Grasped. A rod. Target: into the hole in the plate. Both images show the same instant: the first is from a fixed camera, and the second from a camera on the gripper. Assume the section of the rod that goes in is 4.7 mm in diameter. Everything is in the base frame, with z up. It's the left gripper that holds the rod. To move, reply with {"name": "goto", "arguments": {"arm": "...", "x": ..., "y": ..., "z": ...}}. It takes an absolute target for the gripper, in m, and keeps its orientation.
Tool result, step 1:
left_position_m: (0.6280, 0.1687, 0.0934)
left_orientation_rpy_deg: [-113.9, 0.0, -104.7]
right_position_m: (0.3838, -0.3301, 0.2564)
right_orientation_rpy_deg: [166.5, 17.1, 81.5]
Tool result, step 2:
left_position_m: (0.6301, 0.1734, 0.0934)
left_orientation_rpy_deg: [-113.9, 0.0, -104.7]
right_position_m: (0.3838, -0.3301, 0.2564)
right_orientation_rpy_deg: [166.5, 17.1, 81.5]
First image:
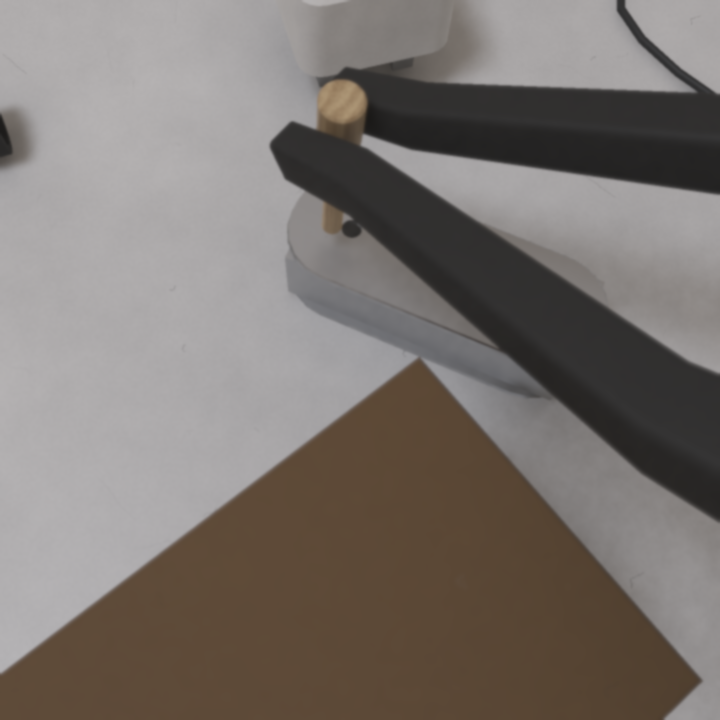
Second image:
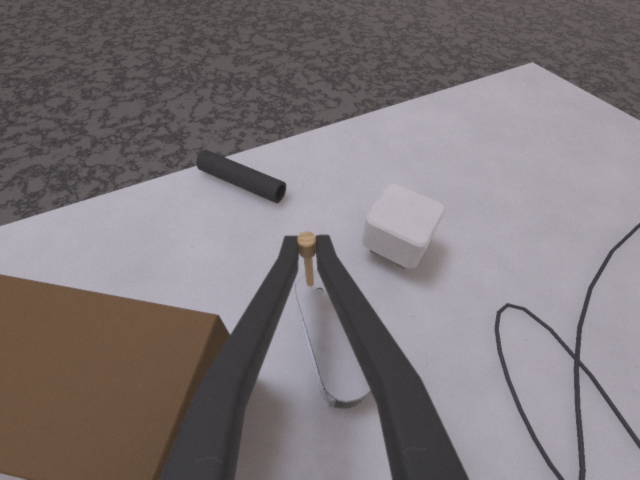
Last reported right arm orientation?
[166.5, 17.1, 81.5]
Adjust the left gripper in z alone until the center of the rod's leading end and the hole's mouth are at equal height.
{"name": "goto", "arguments": {"arm": "left", "x": 0.6301, "y": 0.1734, "z": 0.0853}}
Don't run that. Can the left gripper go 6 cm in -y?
{"name": "goto", "arguments": {"arm": "left", "x": 0.6301, "y": 0.1134, "z": 0.0934}}
